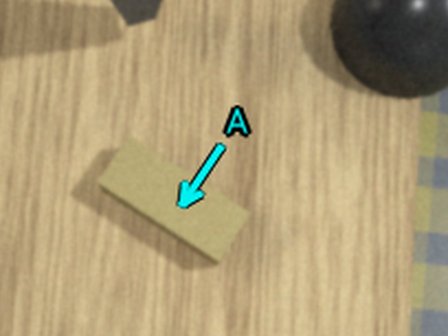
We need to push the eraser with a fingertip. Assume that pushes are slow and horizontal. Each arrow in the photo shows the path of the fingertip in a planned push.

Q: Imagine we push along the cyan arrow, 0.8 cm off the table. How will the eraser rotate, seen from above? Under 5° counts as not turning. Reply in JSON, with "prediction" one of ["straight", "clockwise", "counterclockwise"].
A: {"prediction": "clockwise"}
